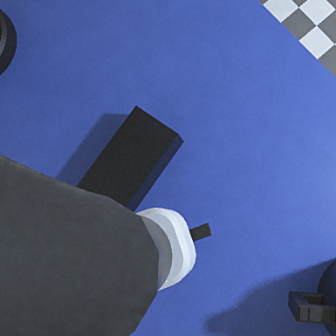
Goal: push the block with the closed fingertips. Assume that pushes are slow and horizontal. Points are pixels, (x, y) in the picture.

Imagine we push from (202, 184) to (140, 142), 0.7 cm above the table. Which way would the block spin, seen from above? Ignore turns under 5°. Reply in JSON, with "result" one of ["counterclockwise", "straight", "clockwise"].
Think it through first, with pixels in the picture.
In the picture, it goes mostly left.
The center of mass is at (131, 165).
The push's line passes above the center of mass.
Pushing left, above the center of mass, turns it counterclockwise.
Answer: {"result": "counterclockwise"}
